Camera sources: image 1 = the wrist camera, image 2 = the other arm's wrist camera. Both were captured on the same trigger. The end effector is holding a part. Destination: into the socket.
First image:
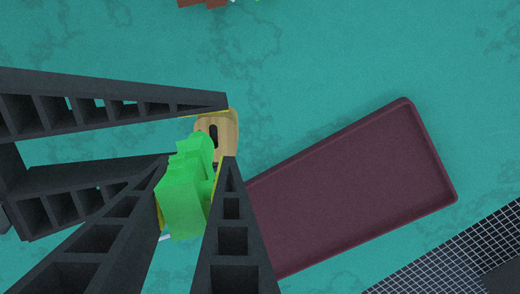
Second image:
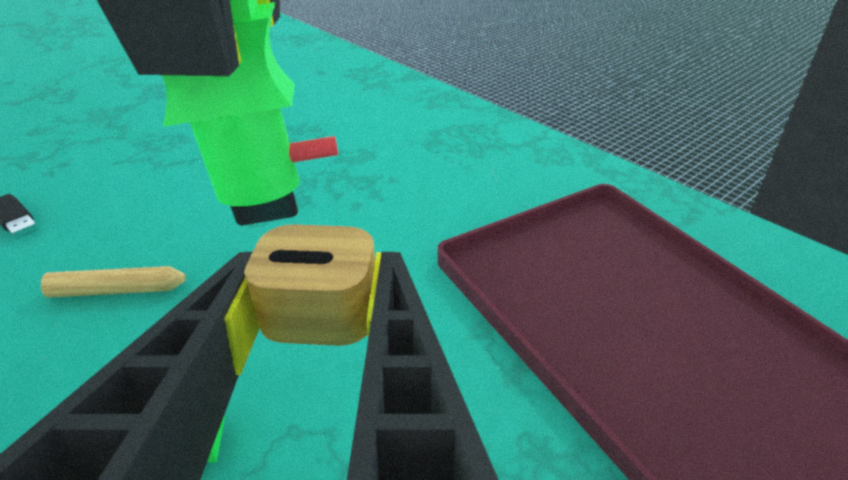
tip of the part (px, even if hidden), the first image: (202, 141)
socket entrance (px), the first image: (213, 136)
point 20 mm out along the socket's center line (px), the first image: (207, 156)
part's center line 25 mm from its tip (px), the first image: (195, 164)
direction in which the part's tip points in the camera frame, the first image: [-0.05, -0.38, 0.92]
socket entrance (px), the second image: (300, 256)
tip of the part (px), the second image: (267, 218)
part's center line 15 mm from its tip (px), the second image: (245, 146)
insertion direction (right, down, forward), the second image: [0.01, 0.79, 0.62]
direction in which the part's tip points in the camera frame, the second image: [0.11, 0.82, 0.56]
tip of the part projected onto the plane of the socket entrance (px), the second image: (278, 267)
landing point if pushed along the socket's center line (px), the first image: (206, 130)
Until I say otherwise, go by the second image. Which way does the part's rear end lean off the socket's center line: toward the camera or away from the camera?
away
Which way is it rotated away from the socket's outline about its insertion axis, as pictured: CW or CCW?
CCW
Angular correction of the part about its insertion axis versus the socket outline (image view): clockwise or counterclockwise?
clockwise
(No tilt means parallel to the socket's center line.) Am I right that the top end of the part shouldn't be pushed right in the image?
No
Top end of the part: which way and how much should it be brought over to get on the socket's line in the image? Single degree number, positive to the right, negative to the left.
4.2°
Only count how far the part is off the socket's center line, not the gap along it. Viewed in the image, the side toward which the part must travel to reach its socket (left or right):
Right
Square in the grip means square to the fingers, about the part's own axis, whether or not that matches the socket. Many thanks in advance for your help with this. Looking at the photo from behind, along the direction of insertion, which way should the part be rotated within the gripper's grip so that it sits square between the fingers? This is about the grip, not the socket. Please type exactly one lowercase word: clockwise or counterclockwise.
clockwise
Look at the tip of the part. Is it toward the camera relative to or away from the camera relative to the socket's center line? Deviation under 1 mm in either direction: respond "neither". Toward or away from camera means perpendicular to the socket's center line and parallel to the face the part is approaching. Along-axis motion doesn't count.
toward
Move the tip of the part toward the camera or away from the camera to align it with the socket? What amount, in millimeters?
away, 1.9 mm
